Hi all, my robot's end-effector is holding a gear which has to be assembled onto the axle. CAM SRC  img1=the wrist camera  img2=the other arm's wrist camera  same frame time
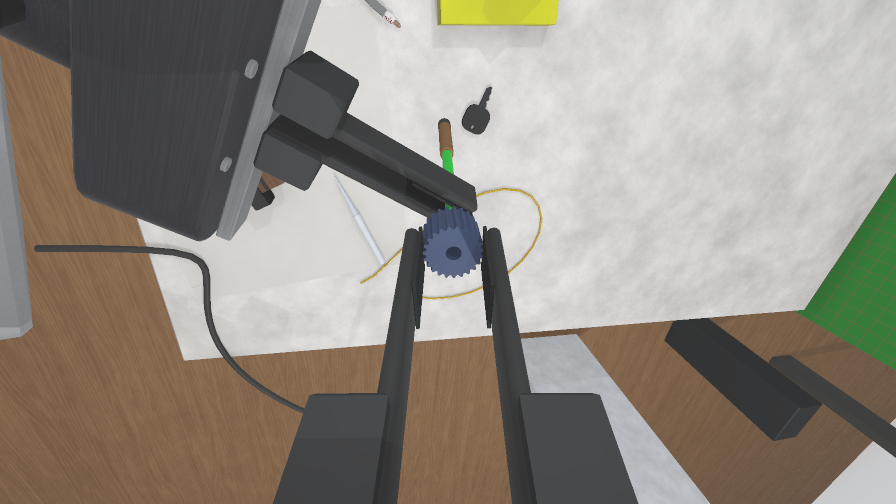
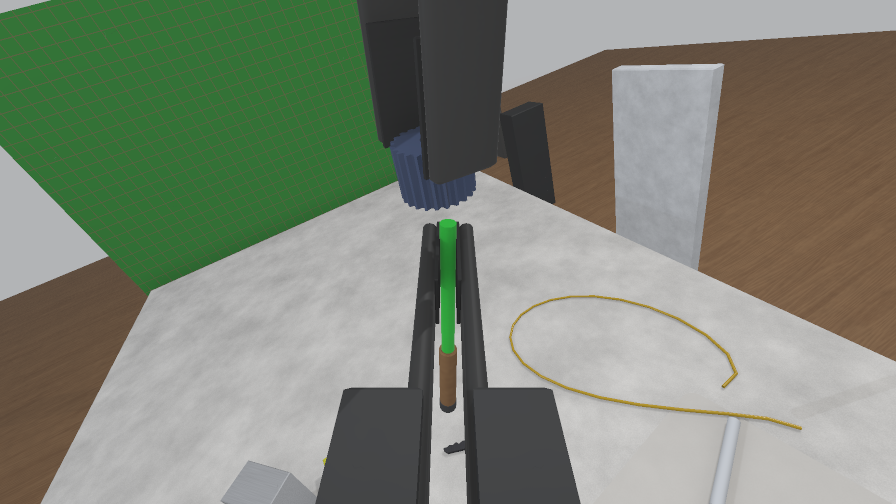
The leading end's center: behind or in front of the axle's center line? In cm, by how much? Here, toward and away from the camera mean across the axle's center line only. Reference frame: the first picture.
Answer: In front, 0.38 cm

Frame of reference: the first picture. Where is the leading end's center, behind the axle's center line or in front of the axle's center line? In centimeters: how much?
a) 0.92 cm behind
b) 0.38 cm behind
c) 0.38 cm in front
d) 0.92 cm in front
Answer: c

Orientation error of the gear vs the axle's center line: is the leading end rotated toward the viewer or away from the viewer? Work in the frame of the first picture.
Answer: Away

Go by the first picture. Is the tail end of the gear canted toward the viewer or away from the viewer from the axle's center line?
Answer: Toward

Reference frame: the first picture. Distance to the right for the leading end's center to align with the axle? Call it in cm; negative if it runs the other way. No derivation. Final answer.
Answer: +0.11

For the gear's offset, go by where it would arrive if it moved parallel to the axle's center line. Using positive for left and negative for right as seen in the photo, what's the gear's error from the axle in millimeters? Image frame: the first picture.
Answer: +1.1 mm

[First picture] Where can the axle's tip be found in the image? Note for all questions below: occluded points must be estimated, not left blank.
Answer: (452, 219)

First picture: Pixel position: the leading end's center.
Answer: (450, 231)

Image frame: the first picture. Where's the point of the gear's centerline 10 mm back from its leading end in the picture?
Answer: (452, 246)

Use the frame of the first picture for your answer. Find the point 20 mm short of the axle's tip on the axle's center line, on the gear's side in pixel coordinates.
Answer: (455, 253)

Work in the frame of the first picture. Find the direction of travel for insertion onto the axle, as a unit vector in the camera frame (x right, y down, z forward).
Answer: [-0.04, -0.66, 0.75]

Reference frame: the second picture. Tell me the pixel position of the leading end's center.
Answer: (438, 190)

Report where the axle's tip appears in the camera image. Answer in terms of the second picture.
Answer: (447, 223)

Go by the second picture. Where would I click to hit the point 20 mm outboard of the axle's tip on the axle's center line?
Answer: (447, 158)

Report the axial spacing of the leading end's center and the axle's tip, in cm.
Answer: 1.24 cm

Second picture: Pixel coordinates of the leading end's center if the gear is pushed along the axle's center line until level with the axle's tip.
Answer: (439, 228)

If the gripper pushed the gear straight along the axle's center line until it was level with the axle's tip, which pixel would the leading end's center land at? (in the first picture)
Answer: (449, 212)
